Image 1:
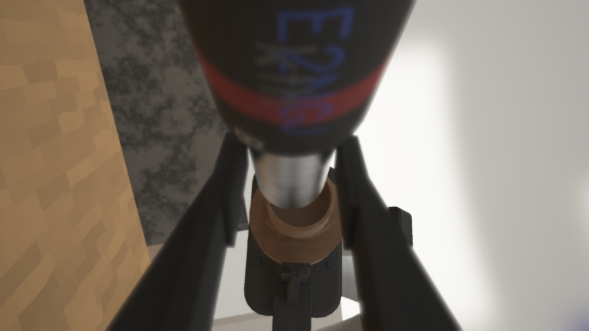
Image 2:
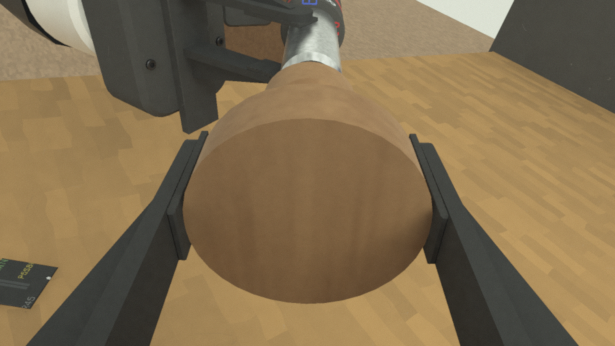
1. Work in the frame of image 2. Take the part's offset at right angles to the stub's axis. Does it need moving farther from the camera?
Yes.
